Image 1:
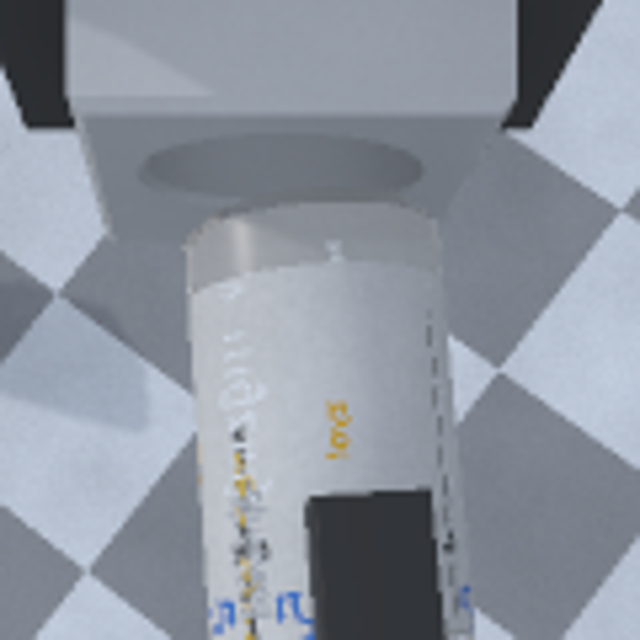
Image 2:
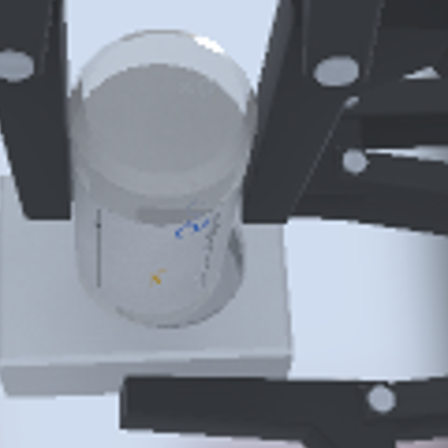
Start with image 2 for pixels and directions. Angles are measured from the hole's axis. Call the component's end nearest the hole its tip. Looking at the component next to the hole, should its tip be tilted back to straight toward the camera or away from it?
Its tip should be tilted back toward the camera.
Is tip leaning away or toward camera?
away
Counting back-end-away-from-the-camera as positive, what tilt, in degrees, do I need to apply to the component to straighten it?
4 degrees
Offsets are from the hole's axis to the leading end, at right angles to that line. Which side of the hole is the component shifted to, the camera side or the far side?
The camera side, 3.0 mm.
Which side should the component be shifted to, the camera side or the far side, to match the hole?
The far side, 3.0 mm.
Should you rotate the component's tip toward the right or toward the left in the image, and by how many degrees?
Toward the right, 3°
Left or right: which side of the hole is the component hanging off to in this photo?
left
